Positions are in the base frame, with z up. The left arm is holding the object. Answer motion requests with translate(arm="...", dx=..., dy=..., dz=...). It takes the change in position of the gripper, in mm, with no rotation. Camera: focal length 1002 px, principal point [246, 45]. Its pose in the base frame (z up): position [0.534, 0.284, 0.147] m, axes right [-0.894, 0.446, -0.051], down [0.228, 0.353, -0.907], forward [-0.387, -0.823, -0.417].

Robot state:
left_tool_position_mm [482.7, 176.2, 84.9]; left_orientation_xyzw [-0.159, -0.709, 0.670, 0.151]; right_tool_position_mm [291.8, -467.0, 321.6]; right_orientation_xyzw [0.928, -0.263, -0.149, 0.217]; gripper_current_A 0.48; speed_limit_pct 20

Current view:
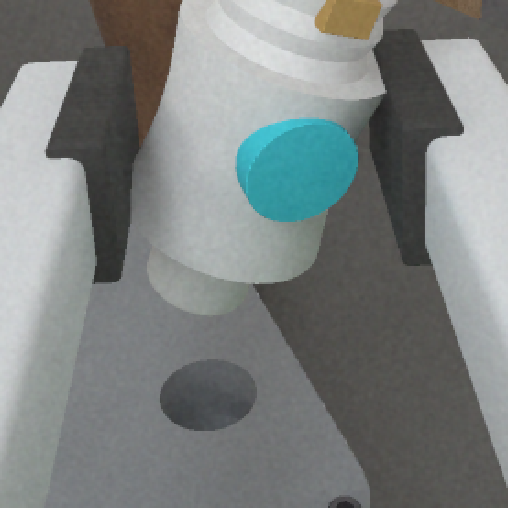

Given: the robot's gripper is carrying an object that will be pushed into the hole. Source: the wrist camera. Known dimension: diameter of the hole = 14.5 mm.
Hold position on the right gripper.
translate(arm="right", dx=0.0, dy=0.0, dz=0.0)
